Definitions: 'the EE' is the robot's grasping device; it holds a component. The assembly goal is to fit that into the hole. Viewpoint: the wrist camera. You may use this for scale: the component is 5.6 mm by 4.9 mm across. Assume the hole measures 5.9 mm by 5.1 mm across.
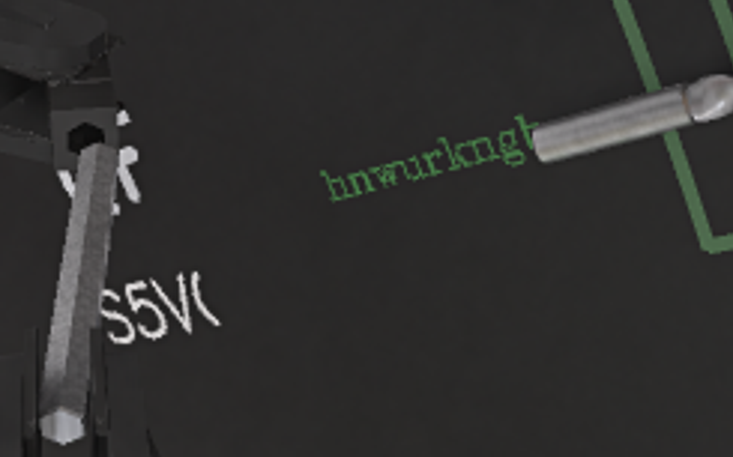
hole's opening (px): [85, 140]
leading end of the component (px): [99, 158]
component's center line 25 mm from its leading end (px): [83, 271]
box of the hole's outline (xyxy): [67, 122, 104, 157]
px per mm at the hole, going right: 7.1
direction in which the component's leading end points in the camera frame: [0.09, -0.58, 0.81]
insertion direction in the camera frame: [-0.08, -0.57, 0.82]
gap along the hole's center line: 7.8 mm
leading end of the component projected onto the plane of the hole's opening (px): [95, 129]
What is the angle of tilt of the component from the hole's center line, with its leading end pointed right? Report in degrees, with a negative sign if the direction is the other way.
9.3
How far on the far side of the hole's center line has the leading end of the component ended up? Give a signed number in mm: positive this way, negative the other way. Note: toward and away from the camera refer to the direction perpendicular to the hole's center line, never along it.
-1.5
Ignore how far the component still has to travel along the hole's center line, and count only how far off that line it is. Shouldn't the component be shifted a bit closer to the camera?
No
